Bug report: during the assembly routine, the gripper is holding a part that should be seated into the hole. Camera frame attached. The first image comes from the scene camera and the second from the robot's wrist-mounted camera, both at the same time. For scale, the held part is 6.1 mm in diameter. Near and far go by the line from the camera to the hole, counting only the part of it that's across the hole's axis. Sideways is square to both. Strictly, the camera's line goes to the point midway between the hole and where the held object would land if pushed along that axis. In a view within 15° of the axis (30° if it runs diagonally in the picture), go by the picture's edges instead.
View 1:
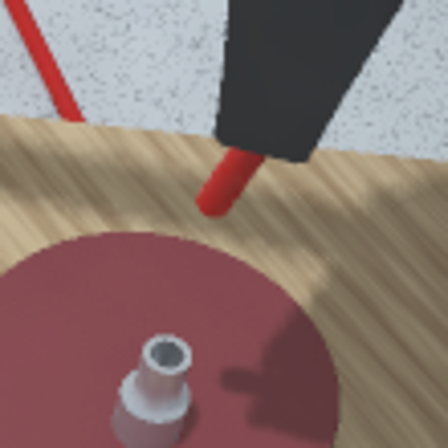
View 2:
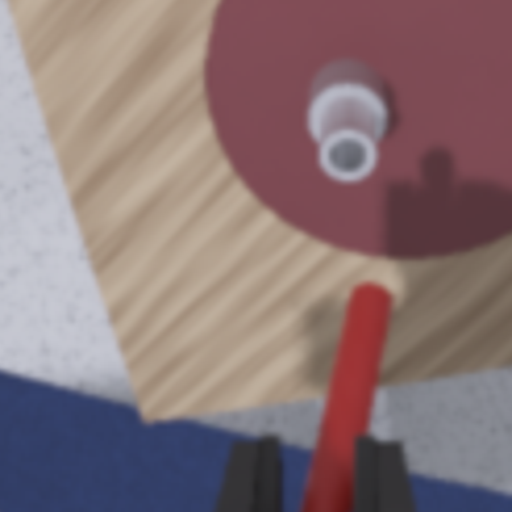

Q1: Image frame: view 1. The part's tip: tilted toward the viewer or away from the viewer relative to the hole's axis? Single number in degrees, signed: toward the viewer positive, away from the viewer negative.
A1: -9

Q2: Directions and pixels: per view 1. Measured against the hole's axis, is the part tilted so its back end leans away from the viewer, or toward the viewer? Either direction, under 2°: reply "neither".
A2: toward

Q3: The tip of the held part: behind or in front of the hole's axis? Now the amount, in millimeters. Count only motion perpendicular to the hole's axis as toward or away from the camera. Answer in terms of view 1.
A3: 3 mm behind

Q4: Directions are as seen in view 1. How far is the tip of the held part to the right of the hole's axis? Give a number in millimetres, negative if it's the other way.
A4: 0

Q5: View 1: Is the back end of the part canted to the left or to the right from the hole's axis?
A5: right

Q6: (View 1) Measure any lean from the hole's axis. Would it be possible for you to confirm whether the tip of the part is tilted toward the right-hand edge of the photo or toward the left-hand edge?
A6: It is tilted toward the left-hand edge.
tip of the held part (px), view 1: (213, 202)
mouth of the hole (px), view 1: (167, 354)
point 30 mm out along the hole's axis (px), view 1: (197, 254)
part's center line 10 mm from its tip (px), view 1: (232, 175)
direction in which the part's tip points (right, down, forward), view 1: [-0.09, 0.39, 0.92]
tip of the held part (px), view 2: (371, 298)
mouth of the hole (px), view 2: (347, 155)
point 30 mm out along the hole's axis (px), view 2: (348, 255)
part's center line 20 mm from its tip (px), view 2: (348, 408)
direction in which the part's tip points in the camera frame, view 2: [0.16, -0.55, 0.82]
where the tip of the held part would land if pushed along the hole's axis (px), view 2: (366, 156)
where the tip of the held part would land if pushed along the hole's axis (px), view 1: (171, 342)
